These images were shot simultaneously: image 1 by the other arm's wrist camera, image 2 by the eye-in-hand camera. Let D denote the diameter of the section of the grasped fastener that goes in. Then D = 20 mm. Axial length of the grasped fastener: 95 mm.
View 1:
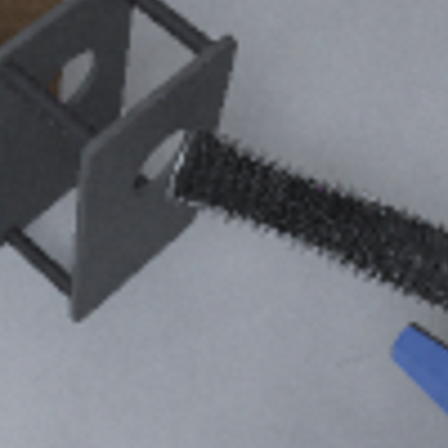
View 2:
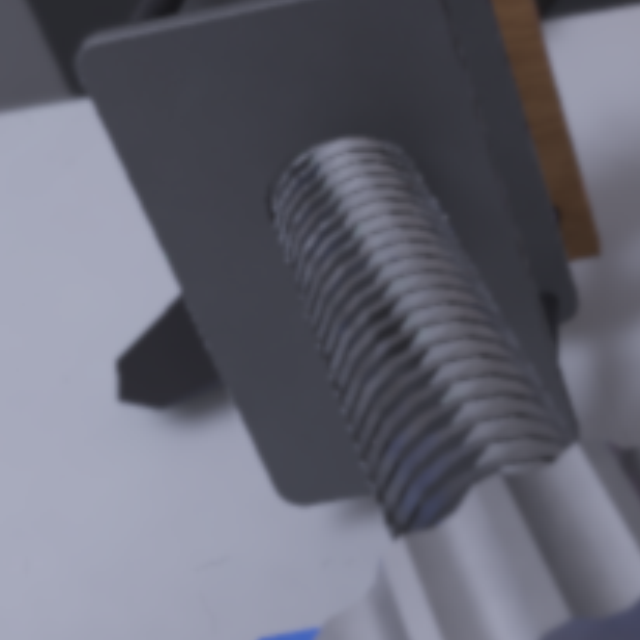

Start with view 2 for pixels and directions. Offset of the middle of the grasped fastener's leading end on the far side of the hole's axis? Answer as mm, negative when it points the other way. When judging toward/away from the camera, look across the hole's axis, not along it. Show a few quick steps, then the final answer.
View 2: tip at (346, 199), hole at (343, 206)
View 1: tip at (180, 160), hole at (162, 163)
Let g be the gap along the axis, d the offset away from view 2's camera, and s the offset to the right in view 2
s ≈ 0.2 mm
In view 2 it looks -0.9 mm out along the axis: 0.6 g + 0.8 d = -0.9
In view 1 it looks 2.7 mm out along the axis: 0.95 g + 0.17 d + 0.26 s = 2.7
Solving: g = 3.5 mm, d = -3.7 mm
=> -3.7

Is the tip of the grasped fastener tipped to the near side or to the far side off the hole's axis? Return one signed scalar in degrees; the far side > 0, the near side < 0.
+10

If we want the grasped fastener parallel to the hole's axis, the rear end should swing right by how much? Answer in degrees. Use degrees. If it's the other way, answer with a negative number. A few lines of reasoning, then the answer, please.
Tip at (346, 199)
50 mm back along its center line: (461, 440)
If it were straight, that would be at (274, 494)
The difference has a component of 168.4 px right
At about 10.0 px/mm, that's 168.4 / 10.0 = 16.8 mm
Its rear end leans asin(16.8 / 50) = 20° that way, so its tip points left
=> -20
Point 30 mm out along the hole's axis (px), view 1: (257, 244)
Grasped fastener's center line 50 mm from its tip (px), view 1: (379, 242)
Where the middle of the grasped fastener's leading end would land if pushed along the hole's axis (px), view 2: (350, 183)
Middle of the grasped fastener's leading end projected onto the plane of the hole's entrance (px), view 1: (169, 151)
